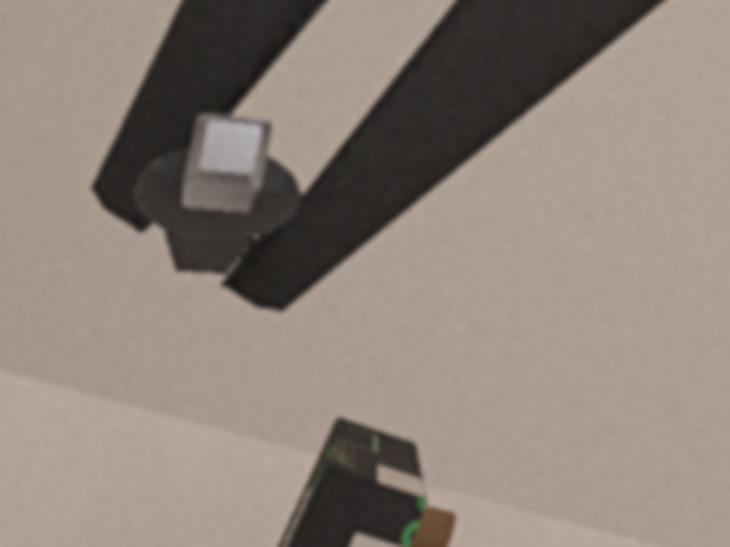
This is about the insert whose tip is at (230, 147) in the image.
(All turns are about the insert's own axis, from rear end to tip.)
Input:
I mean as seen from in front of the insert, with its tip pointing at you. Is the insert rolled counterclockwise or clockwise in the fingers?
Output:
counterclockwise
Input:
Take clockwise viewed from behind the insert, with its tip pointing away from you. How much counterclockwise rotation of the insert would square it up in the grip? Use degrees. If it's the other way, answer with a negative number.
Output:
28.4
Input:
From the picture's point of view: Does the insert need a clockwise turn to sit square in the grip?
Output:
yes
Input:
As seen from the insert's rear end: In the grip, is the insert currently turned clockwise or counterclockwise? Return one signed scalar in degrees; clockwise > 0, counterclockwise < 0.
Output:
28.4
